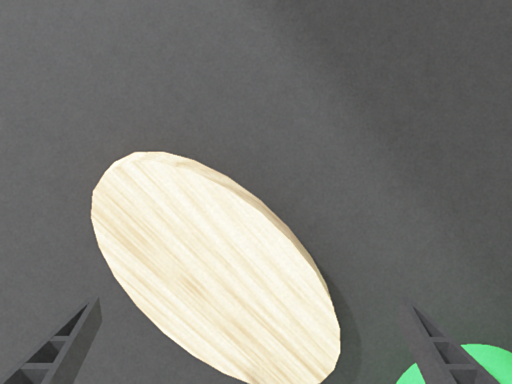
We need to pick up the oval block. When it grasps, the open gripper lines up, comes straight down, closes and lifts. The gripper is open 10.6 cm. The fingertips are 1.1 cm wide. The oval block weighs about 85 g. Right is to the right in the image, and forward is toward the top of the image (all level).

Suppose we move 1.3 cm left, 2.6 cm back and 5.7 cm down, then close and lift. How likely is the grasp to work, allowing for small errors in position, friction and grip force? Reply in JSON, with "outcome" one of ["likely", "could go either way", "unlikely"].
{"outcome": "likely"}

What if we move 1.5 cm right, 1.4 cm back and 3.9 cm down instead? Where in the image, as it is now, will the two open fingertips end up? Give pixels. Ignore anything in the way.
[165, 280] and [400, 281]

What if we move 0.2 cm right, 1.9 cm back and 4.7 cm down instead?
[142, 280] and [367, 280]

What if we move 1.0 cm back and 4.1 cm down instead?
[132, 270] and [368, 271]

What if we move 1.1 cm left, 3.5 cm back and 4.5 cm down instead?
[117, 309] and [337, 310]

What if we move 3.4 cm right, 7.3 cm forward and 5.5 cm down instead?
[204, 76] and [463, 78]

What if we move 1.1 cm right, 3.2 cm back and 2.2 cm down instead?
[152, 338] and [399, 339]

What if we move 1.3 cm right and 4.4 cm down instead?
[162, 247] and [398, 248]
